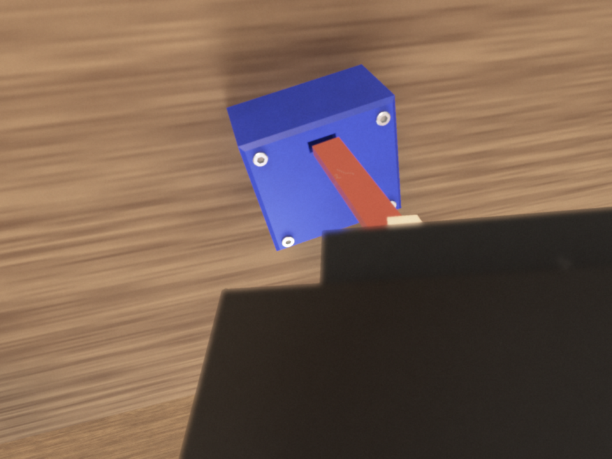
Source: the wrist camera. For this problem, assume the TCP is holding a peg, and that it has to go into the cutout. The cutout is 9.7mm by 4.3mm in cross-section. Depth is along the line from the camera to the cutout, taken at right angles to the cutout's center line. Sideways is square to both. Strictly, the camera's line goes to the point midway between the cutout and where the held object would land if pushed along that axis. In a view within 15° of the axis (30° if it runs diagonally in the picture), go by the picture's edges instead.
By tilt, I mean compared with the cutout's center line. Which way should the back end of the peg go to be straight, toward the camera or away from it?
Toward the camera, by 4.8°.
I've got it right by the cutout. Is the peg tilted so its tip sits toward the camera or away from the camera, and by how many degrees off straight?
Tip toward the camera, 4.8°
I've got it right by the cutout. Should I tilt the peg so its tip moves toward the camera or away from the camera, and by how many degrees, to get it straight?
Tip away from the camera, 4.8°
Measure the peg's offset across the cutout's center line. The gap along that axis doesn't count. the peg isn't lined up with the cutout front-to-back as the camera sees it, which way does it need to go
back, away from the camera
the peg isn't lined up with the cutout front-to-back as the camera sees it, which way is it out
forward, toward the camera
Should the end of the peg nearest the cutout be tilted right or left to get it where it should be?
right
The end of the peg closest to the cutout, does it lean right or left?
It leans left.
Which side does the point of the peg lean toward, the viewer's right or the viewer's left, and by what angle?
The viewer's left, 2.9°
